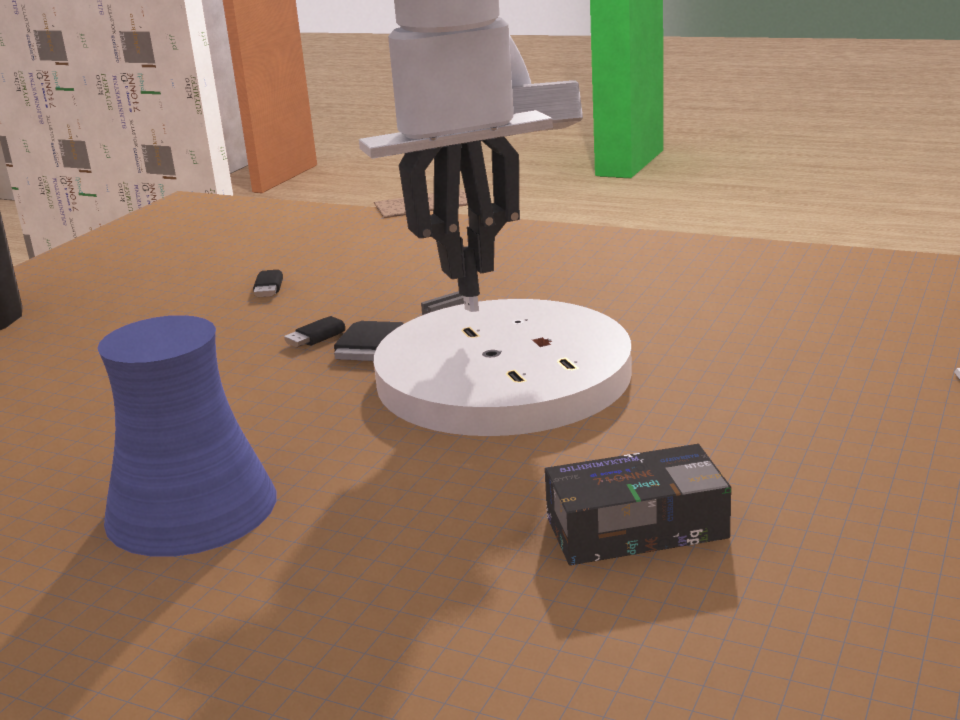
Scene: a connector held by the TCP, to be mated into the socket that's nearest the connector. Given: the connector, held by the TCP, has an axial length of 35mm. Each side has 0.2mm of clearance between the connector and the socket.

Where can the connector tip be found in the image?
x=471, y=310
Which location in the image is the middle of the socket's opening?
x=469, y=332
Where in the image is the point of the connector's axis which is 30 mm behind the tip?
x=465, y=257
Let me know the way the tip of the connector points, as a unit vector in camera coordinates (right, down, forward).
[0.11, 0.97, 0.23]
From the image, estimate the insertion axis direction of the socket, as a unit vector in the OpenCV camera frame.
[0.07, 0.90, 0.42]
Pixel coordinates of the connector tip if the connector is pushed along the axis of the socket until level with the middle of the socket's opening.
x=473, y=335
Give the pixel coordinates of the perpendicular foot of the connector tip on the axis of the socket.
x=467, y=307
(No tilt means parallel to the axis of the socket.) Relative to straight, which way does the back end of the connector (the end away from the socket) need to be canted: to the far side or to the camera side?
Camera side
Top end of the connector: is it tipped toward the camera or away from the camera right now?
away
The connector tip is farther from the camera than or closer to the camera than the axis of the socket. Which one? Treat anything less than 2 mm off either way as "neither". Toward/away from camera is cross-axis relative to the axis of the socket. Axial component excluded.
Closer
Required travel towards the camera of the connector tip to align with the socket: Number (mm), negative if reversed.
-5.1
